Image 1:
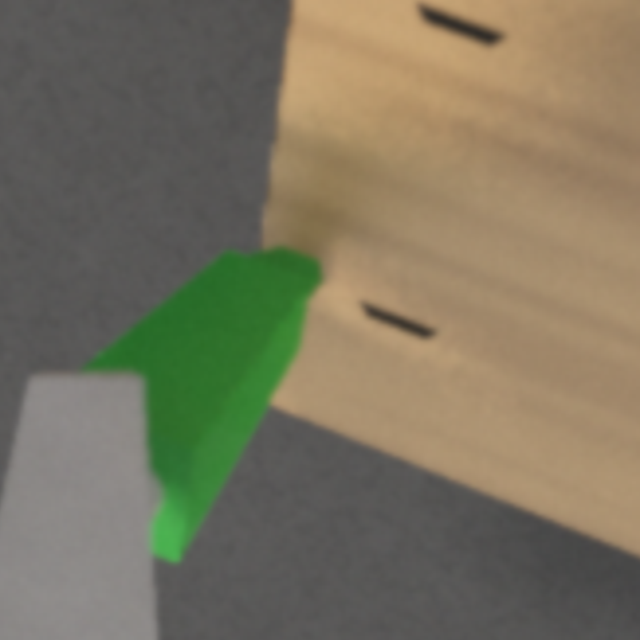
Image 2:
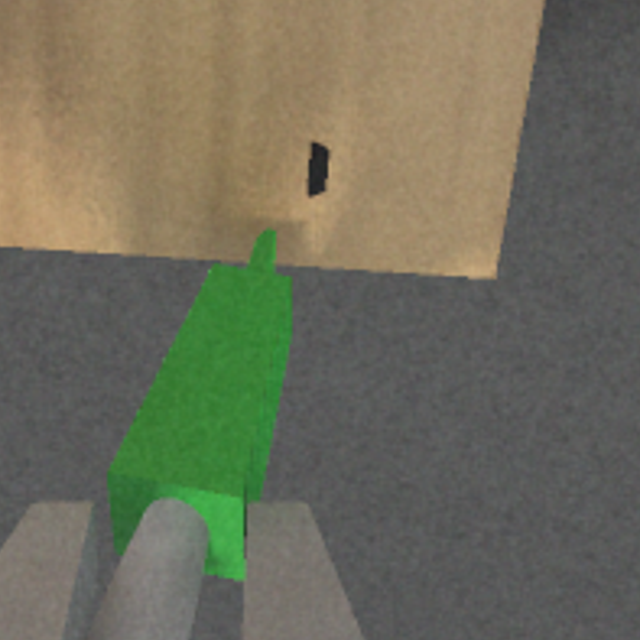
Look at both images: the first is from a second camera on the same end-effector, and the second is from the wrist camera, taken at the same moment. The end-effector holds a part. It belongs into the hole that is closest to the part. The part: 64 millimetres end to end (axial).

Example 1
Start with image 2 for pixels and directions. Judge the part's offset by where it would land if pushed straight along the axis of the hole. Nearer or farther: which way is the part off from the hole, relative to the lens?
Farther
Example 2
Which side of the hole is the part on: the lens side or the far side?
the far side
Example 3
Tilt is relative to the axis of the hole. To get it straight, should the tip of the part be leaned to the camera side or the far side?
Lean it 2.3° to the far side.
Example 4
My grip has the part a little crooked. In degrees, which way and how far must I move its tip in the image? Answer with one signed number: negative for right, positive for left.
11.3°
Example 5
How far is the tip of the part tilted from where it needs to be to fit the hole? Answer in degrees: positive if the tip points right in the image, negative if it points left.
+11.3°
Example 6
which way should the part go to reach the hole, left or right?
right
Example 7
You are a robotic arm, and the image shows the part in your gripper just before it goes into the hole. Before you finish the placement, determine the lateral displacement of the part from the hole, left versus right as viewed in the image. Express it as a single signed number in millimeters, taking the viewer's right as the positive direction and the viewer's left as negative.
-3 mm
